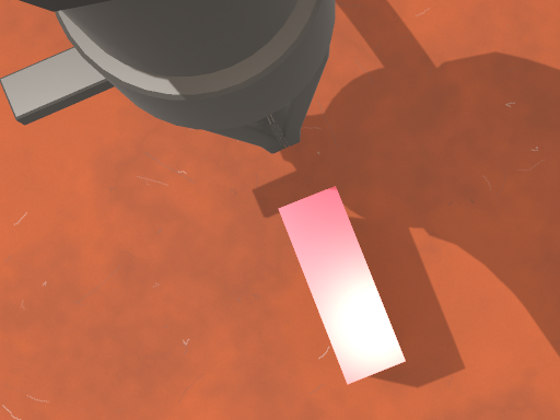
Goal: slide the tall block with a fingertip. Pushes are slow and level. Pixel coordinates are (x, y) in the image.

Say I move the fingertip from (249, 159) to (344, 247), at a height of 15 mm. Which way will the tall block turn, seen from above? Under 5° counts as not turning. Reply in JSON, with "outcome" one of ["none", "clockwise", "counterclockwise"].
{"outcome": "clockwise"}
